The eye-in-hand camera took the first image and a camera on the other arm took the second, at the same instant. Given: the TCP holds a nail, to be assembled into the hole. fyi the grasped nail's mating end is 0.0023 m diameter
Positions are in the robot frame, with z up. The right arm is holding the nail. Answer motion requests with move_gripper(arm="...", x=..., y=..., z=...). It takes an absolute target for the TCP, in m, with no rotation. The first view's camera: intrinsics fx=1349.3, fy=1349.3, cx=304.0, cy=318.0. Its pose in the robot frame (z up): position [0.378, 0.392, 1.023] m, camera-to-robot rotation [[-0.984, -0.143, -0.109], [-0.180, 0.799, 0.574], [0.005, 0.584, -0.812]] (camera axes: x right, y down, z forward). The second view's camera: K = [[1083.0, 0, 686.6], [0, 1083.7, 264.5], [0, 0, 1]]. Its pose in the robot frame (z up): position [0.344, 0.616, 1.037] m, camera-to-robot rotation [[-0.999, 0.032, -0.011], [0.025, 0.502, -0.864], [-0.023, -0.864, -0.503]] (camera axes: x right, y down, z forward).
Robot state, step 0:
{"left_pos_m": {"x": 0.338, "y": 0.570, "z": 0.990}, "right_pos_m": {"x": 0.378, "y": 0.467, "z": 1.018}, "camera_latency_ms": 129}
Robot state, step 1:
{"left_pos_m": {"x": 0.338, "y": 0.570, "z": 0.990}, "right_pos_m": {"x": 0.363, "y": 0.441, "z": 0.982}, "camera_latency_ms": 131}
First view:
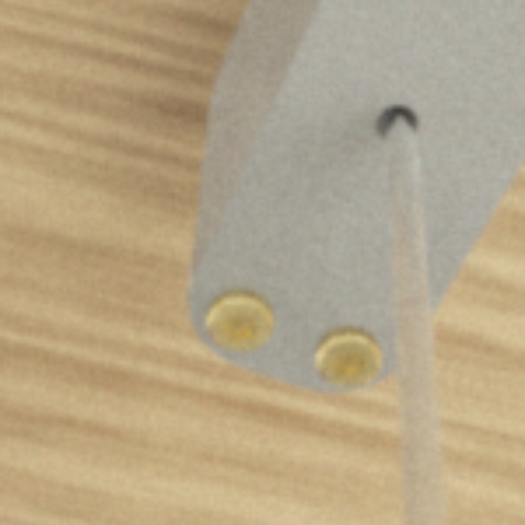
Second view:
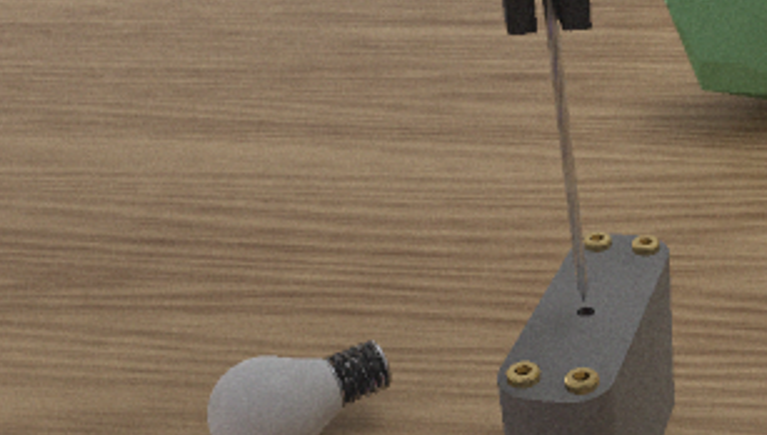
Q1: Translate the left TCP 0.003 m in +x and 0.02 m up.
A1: move_gripper(arm="left", x=0.341, y=0.570, z=1.010)

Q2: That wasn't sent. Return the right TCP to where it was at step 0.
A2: move_gripper(arm="right", x=0.378, y=0.467, z=1.018)

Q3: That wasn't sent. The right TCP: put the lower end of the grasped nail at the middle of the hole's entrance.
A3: move_gripper(arm="right", x=0.363, y=0.442, z=0.981)
